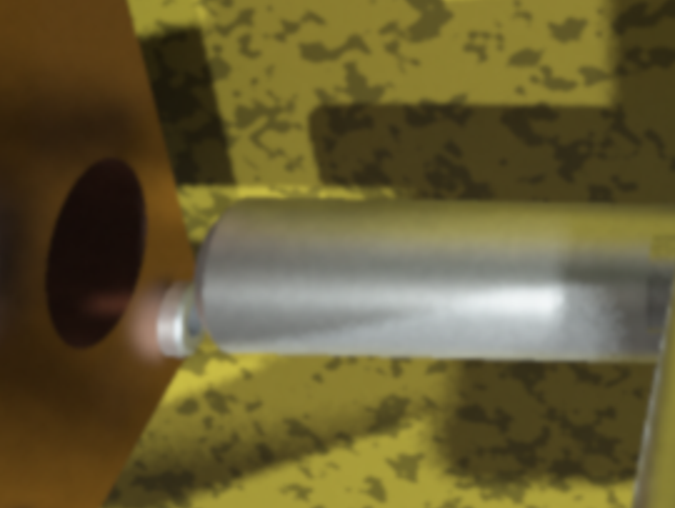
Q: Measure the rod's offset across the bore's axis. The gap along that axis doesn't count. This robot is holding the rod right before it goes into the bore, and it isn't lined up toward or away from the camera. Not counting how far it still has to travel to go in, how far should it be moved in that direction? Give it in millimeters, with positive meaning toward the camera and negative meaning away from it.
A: +2.9 mm

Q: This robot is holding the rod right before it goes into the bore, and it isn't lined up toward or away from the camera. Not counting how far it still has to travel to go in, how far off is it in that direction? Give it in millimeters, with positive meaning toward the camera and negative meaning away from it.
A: -2.9 mm

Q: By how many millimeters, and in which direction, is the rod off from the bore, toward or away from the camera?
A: 2.9 mm away from the camera

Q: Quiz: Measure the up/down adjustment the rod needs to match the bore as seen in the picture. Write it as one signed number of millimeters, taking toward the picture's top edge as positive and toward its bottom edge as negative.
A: +1.1 mm

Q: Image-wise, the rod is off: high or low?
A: Low

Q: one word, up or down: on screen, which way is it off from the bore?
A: down

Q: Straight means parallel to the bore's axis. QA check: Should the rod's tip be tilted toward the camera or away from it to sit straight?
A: The tip should be tilted 2.9° toward the camera.

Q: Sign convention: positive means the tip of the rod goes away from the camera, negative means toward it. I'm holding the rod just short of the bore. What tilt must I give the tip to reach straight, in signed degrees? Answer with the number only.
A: -2.9

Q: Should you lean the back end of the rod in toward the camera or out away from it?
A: away
